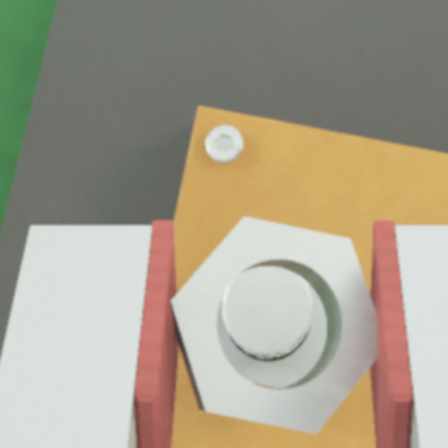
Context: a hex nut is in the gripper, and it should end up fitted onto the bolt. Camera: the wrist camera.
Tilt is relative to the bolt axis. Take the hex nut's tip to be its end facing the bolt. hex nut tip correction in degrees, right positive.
7

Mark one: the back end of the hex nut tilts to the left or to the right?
right

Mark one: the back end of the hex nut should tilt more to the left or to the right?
left

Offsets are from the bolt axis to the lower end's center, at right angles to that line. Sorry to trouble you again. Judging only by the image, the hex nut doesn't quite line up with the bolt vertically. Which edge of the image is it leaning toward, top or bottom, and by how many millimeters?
Bottom, 3.5 mm

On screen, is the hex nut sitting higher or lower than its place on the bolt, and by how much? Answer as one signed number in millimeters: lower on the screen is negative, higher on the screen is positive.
-3.5 mm

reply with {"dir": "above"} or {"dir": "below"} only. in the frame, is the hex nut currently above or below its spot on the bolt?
{"dir": "below"}
